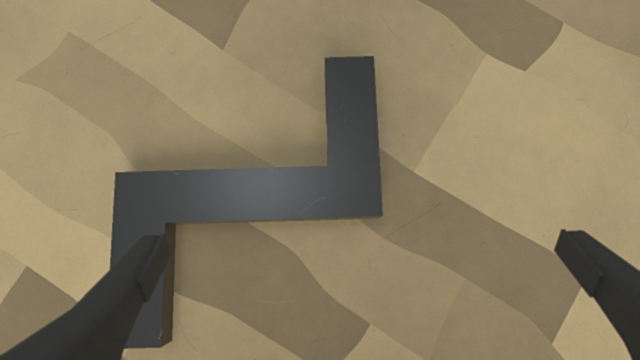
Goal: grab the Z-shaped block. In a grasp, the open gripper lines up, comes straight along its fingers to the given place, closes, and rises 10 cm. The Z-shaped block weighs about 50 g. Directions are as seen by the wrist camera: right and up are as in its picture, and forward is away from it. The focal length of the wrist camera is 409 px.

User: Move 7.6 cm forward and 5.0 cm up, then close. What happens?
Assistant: It's held firmly, and lifts cleanly.
